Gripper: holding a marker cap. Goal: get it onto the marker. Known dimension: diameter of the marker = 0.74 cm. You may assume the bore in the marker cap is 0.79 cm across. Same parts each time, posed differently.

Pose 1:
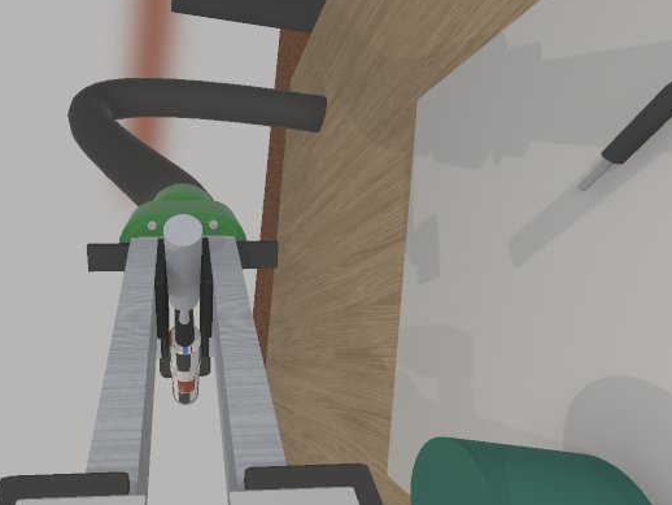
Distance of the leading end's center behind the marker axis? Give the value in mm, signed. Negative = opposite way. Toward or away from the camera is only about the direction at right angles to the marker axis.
0.0
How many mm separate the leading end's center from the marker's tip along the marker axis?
5.8 mm

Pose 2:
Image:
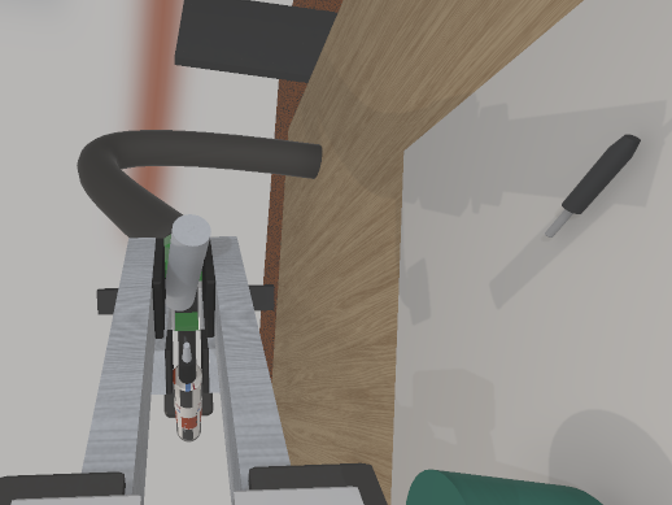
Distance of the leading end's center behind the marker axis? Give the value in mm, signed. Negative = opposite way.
1.5
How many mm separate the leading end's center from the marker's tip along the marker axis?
30.4 mm

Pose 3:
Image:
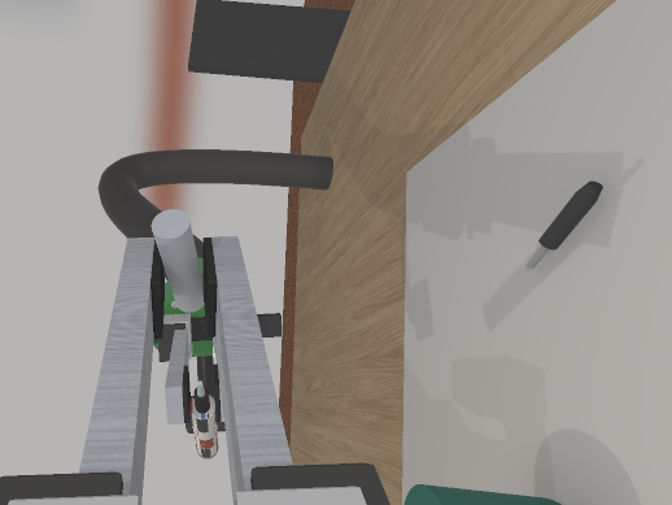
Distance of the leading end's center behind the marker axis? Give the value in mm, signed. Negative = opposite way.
-0.1
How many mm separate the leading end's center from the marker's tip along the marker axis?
68.6 mm

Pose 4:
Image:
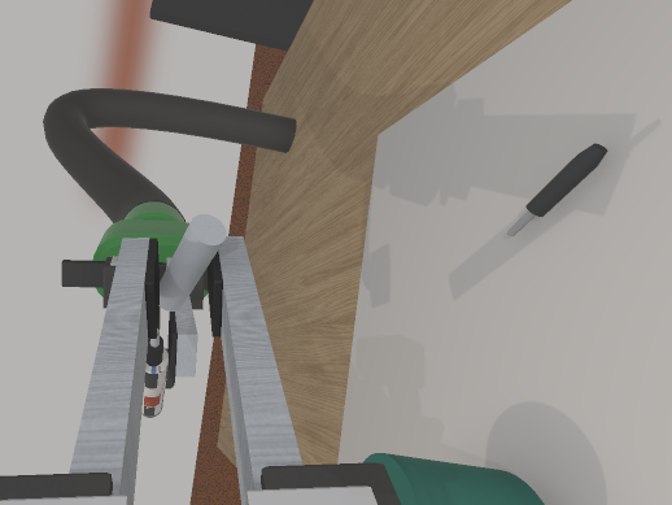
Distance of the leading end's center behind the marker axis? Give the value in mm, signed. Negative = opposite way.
0.4
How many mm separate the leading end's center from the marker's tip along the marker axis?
25.5 mm

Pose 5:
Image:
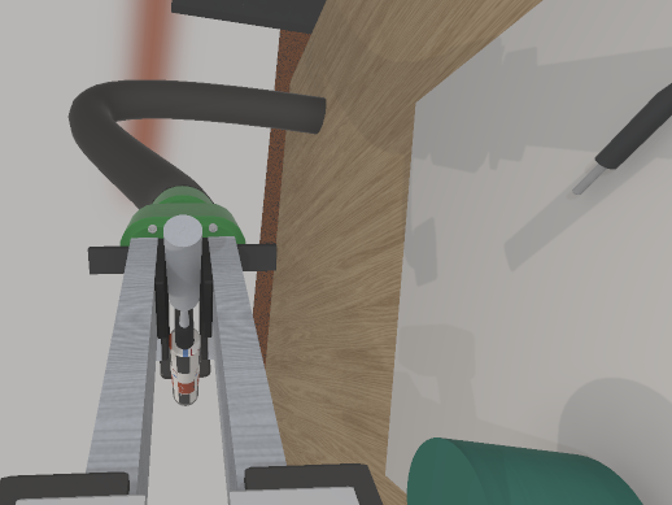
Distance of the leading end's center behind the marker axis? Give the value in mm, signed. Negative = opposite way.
-0.2
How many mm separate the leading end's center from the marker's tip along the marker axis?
9.2 mm

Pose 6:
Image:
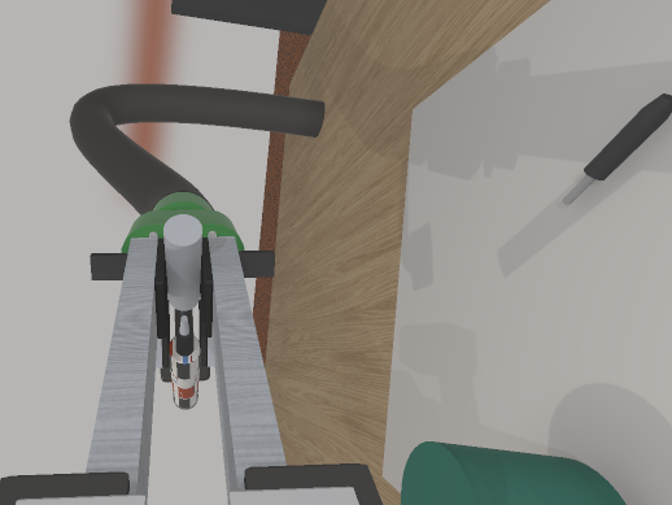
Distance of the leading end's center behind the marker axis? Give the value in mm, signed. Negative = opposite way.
0.0
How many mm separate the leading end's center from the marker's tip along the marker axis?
16.1 mm

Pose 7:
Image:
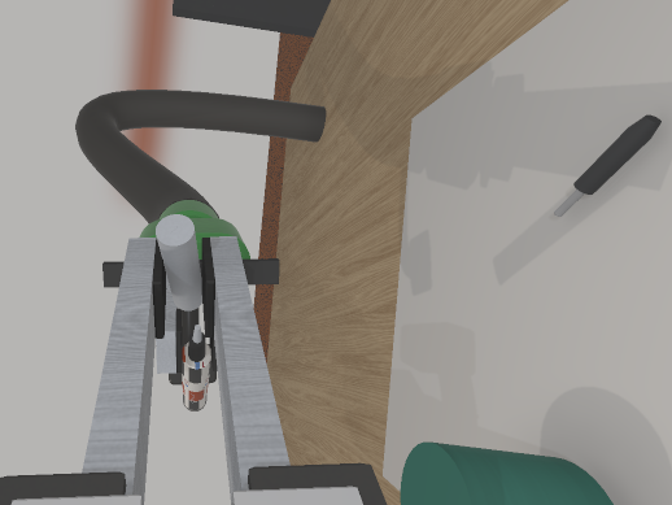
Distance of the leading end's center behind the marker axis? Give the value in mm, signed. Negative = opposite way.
-2.0
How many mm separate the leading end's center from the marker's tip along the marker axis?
28.2 mm
